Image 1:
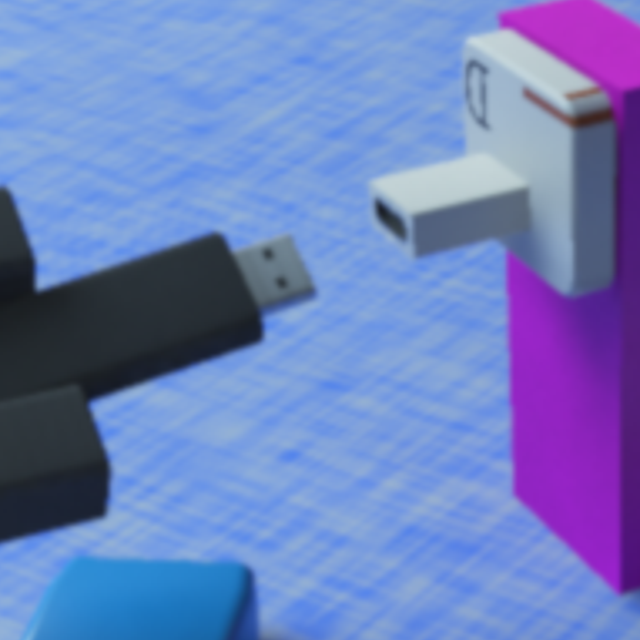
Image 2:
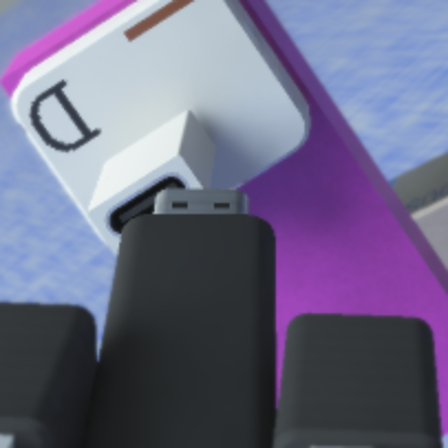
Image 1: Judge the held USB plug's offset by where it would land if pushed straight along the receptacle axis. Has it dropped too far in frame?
Yes

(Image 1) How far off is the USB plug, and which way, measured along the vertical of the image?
2.4 mm toward the bottom

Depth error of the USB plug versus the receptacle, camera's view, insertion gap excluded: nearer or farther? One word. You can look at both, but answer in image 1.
nearer

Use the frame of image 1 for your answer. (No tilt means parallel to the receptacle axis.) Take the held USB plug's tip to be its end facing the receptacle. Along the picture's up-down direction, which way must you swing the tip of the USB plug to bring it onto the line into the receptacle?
Downward

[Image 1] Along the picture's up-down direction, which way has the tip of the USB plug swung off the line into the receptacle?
Upward

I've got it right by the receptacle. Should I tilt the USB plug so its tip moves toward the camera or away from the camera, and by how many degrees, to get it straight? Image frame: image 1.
Tip away from the camera, 6°

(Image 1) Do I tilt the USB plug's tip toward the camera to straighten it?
No.
